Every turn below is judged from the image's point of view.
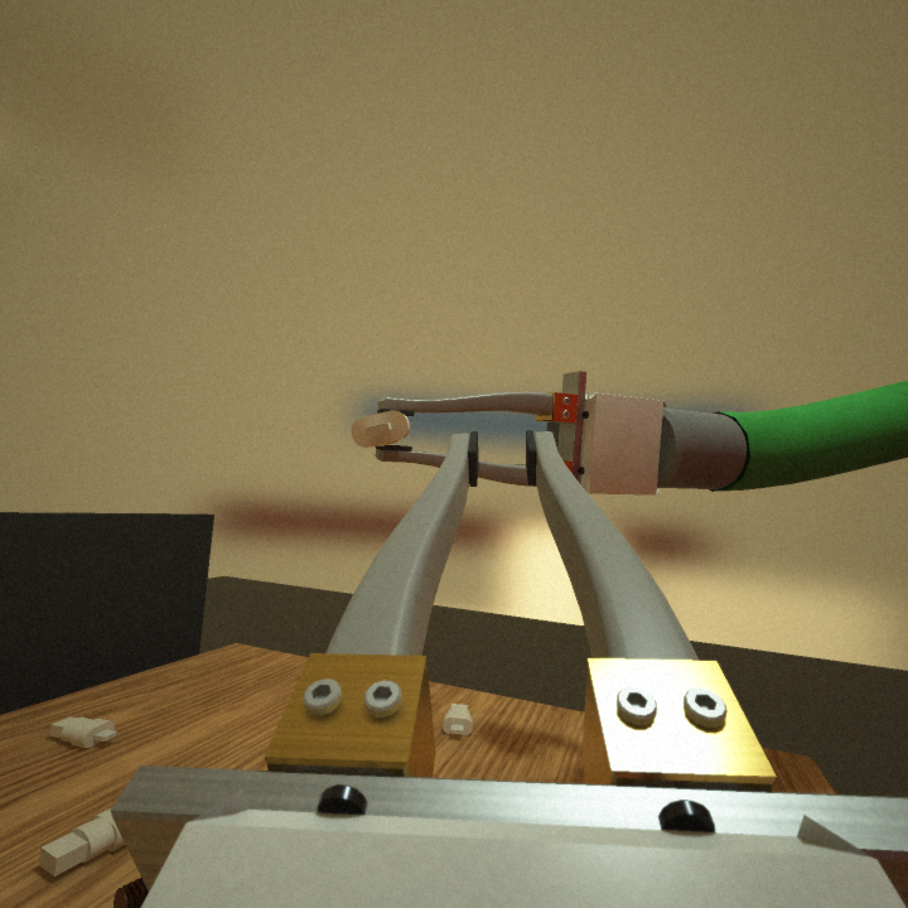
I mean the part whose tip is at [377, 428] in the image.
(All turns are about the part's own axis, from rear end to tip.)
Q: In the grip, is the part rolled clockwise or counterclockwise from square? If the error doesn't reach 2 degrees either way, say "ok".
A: counterclockwise
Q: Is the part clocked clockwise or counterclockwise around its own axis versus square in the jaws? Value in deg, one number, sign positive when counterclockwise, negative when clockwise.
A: 17.4
